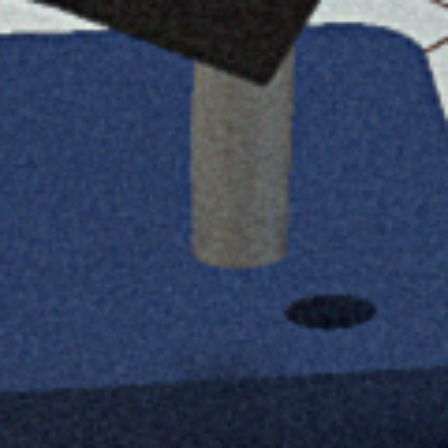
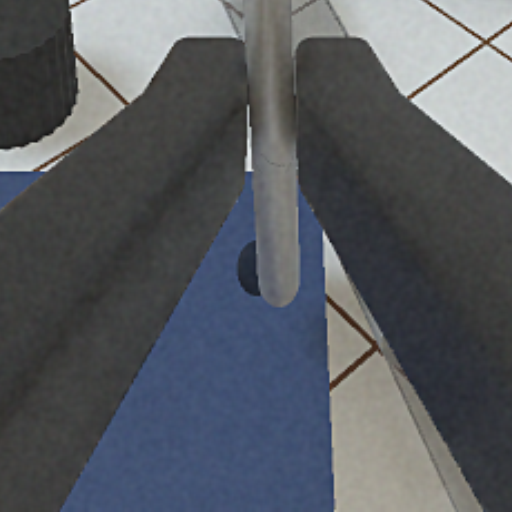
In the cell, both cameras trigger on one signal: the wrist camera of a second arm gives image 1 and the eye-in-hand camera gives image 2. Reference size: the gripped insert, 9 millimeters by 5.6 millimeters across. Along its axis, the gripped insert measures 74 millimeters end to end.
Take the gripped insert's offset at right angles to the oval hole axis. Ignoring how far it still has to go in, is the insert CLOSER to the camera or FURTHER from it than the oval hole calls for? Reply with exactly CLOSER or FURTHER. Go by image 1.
CLOSER
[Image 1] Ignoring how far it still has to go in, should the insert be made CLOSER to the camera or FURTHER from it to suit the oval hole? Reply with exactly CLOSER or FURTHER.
FURTHER
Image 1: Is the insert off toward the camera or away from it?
toward
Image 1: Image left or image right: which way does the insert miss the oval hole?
Image left
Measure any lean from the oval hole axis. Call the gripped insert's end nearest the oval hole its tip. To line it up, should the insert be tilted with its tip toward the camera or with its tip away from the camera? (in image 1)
Tilt it 2° with its tip away from the camera.
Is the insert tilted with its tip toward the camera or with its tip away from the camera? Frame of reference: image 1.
It's tilted 2° with its tip toward the camera.
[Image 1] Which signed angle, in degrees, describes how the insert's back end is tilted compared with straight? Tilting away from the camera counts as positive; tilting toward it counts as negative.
+2°
